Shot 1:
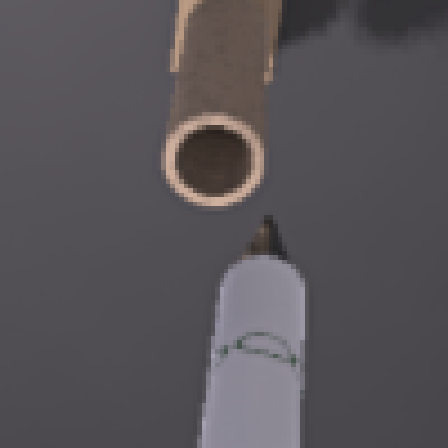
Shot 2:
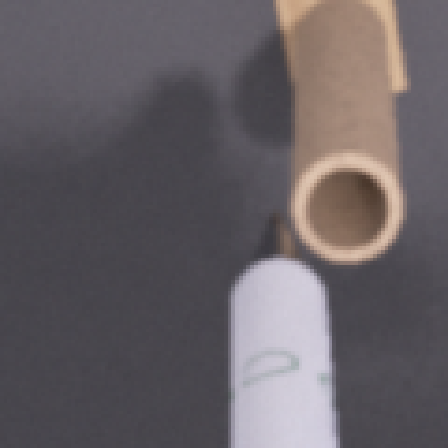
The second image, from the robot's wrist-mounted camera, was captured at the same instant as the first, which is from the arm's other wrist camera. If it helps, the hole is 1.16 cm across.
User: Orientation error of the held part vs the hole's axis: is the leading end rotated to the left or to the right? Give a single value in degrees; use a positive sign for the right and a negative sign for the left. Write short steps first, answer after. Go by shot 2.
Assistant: Leading end at [275, 214]
50 mm back along its center line: [282, 403]
If it were straight, that would be at [269, 402]
The difference has a component of 12.8 px to the right
At about 8.91 px/mm, that's 12.8 / 8.91 = 1.4 mm
Its tail end leans asin(1.4 / 50) = 2° that way, so its leading end points to the left
Final answer: -2
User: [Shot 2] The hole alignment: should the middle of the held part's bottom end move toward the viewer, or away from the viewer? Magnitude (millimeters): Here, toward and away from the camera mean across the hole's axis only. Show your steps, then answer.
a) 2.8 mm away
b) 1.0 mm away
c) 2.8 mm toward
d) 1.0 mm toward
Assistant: Shot 2: leading end at [275, 214], hole at [347, 209]
Shot 1: leading end at [269, 219], hole at [214, 161]
Let g be the gap along the axis, d the offset away from shot 2's camera, and s the offset to the right in shot 2
s ≈ -9.6 mm
In shot 2 it looks 0.3 mm out along the axis: 0.39 g + 0.92 d + 0.04 s = 0.3
In shot 1 it looks 7.7 mm out along the axis: 0.37 g - 0.9 d - 0.22 s = 7.7
Solving: g = 8.3 mm, d = -2.8 mm
Final answer: a
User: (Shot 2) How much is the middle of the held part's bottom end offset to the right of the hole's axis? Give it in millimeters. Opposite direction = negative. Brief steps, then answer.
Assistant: Leading end at [275, 214], hole at [347, 209]
Gap along the axis ≈ 8.2 mm
Pushed straight in, it lands at [276, 188]
Its miss has a component of 70.8 px to the left
Scale that way ≈ 7.38 px/mm
Offset = 70.8 / 7.38 = 9.6 mm
Final answer: -9.6
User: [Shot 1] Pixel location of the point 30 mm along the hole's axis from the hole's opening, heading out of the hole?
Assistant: [206, 244]
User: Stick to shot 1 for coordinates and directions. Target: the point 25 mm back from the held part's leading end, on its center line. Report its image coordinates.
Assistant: [262, 292]
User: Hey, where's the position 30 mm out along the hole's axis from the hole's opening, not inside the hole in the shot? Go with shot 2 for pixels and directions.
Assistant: [351, 311]
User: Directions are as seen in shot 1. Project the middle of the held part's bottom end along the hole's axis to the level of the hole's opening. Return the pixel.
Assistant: [269, 197]
